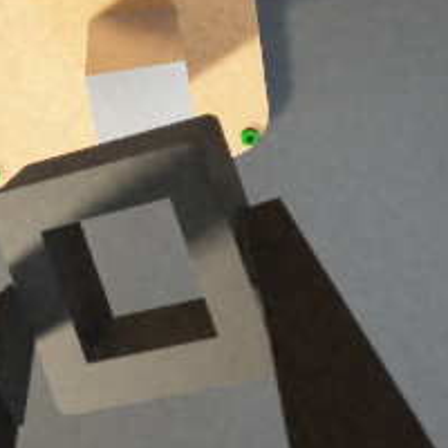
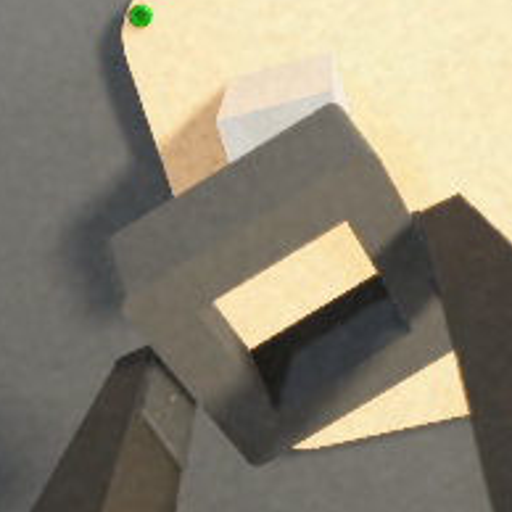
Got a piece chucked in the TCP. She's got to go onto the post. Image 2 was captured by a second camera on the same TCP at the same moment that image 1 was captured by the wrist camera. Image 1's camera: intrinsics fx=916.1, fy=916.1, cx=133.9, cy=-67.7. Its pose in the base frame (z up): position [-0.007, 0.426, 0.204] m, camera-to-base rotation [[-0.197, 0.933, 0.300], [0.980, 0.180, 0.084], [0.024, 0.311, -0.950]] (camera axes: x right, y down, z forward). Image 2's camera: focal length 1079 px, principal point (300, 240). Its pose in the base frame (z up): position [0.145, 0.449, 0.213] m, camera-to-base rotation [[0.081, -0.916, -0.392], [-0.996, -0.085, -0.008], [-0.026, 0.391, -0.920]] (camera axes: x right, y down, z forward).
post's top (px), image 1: (142, 113)
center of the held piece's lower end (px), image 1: (151, 242)
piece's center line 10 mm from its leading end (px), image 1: (134, 270)
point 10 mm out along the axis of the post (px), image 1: (144, 138)
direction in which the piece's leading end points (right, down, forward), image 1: [0.26, -0.10, 0.96]
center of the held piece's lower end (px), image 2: (279, 261)
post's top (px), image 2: (290, 161)
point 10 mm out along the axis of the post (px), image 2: (288, 180)
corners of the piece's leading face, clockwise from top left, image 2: (99, 241), (336, 96), (437, 279), (230, 403)
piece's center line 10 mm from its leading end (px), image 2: (300, 303)
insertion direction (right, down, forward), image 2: [0.03, -0.39, 0.92]
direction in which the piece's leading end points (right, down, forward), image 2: [-0.28, -0.52, 0.80]
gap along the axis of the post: 42 mm
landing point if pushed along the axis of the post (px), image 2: (290, 161)
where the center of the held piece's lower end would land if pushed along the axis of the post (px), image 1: (142, 112)
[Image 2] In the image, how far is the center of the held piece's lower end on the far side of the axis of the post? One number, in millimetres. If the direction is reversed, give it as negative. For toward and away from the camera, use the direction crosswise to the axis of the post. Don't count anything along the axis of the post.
0
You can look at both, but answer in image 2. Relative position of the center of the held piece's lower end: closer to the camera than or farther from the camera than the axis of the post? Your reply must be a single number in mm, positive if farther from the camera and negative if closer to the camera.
0
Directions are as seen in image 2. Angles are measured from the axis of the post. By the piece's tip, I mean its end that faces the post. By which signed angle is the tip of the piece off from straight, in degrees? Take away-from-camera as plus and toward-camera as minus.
-8.2°
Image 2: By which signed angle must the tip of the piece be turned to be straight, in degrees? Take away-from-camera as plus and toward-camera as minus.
+8.2°
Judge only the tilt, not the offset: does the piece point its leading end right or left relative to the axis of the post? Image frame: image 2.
left
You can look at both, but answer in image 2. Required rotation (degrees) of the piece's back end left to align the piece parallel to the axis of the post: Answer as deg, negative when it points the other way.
19.0
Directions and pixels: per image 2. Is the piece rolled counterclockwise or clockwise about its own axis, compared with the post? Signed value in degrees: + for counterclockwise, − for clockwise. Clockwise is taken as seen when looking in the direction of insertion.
12.9
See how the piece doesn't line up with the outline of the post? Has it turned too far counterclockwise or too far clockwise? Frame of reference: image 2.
counterclockwise
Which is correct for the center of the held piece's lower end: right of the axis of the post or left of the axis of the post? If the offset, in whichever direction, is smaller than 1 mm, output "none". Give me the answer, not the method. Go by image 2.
none
